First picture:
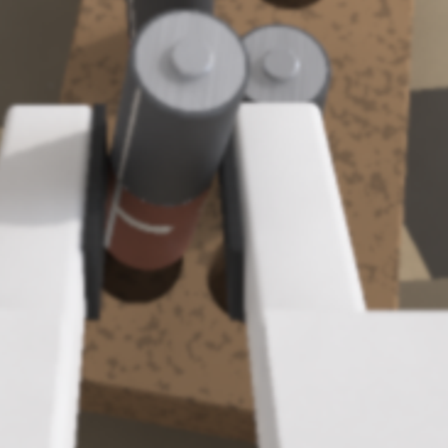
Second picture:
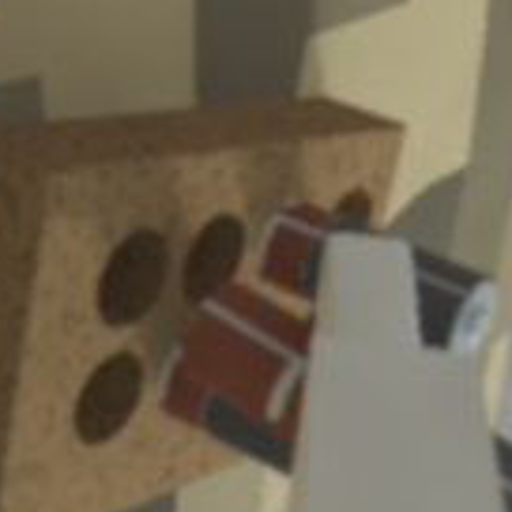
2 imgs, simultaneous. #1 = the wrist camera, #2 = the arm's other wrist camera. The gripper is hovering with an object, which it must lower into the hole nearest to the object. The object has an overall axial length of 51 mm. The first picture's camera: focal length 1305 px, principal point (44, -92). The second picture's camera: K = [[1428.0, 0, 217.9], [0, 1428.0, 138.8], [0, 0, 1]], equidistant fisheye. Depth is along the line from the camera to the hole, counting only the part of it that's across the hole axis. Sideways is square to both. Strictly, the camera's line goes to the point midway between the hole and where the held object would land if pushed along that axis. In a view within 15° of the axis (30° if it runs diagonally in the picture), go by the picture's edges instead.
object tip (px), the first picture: (145, 222)
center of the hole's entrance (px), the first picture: (136, 257)
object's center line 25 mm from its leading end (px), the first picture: (165, 151)
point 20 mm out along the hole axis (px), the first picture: (132, 209)
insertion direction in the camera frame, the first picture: [0.09, 0.56, 0.82]
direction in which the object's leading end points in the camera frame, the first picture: [-0.04, 0.57, 0.82]
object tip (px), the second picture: (213, 328)
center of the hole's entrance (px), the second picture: (133, 278)
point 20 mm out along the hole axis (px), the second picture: (248, 333)
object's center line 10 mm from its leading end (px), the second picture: (272, 365)
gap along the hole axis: 14 mm
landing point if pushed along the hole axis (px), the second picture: (133, 289)
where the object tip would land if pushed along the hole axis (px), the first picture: (147, 256)
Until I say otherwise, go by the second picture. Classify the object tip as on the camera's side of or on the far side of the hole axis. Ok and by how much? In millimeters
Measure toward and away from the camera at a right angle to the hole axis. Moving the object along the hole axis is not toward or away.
1 mm to the far side
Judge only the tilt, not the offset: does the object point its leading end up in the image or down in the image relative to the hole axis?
up
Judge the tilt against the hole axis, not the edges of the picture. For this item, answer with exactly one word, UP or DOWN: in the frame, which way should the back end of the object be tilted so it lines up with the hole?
UP
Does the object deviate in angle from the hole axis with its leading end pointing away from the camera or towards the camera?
towards
